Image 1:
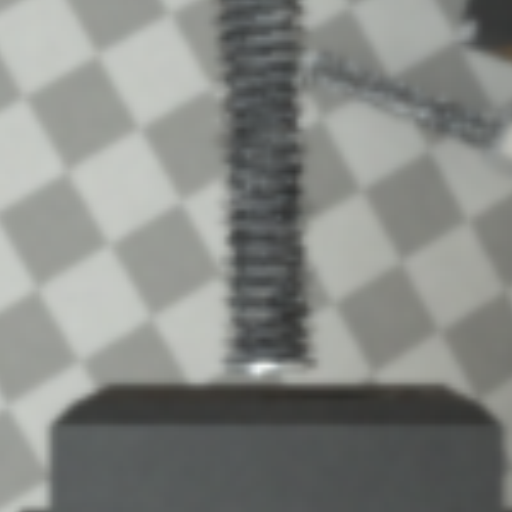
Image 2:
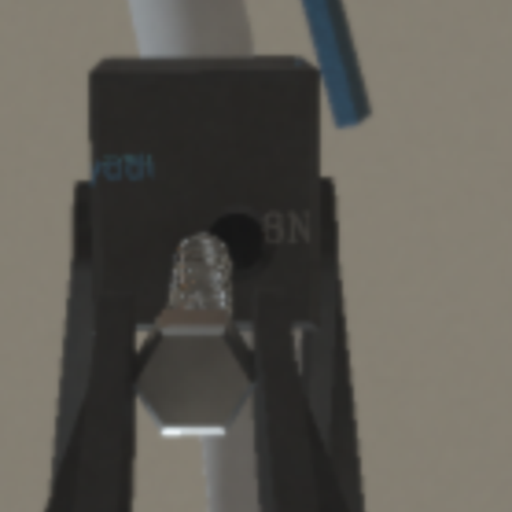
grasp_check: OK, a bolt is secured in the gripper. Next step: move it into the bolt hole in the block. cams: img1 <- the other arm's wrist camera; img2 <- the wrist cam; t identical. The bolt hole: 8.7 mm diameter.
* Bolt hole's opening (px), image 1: [332, 395]
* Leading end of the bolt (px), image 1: [269, 368]
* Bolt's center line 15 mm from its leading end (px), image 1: [264, 179]
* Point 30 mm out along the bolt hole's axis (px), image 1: [332, 23]
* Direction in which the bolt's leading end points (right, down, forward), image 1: [0.03, 1.00, 0.08]
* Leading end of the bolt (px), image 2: [202, 259]
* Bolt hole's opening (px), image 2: [236, 243]
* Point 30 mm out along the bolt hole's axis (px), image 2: [244, 286]
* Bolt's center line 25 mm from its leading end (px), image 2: [198, 307]
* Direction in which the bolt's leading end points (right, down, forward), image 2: [0.03, -0.19, 0.98]
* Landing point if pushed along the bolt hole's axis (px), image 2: [202, 256]
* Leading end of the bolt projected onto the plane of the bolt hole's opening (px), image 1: [269, 396]
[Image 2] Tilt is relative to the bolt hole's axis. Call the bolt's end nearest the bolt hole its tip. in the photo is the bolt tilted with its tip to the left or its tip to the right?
right
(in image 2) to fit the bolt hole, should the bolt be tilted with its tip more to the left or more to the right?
left
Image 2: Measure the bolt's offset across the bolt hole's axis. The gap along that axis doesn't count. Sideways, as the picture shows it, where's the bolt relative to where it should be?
Too far left
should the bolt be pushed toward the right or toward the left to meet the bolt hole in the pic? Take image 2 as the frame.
toward the right
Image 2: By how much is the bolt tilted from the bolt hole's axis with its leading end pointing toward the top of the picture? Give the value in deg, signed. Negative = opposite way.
+3
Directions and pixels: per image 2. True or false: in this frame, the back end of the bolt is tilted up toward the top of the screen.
False
